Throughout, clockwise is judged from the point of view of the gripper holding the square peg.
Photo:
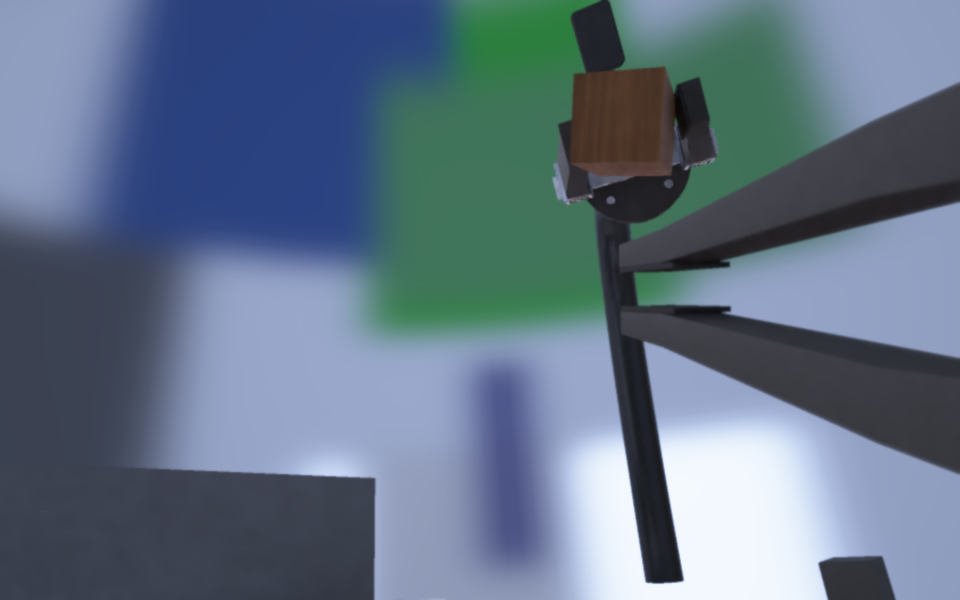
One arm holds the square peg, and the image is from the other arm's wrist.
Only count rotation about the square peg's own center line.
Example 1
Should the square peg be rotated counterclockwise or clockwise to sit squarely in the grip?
Clockwise
